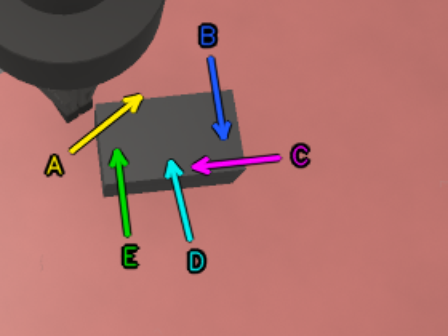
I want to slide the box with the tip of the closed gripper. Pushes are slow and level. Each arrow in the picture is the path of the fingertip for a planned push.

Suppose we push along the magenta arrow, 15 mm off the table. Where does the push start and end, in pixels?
From (278, 157) to (194, 167)

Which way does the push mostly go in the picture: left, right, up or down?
left

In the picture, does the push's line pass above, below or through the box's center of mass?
Below it

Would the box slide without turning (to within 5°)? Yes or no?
No
